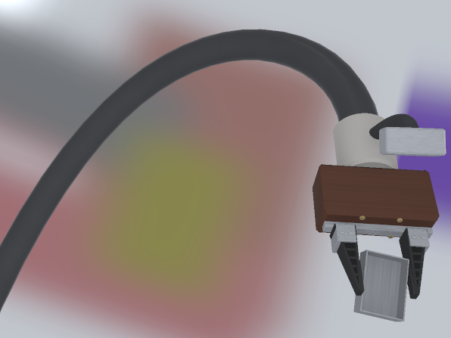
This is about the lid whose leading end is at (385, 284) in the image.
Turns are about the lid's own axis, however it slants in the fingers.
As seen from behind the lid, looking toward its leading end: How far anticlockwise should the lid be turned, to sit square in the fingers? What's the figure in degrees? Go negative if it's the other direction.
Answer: -9
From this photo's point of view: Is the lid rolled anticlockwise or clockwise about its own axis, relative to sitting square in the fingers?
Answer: Clockwise
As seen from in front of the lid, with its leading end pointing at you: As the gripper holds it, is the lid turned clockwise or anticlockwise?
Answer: Clockwise
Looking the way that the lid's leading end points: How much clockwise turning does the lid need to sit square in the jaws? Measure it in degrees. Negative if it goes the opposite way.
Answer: 9
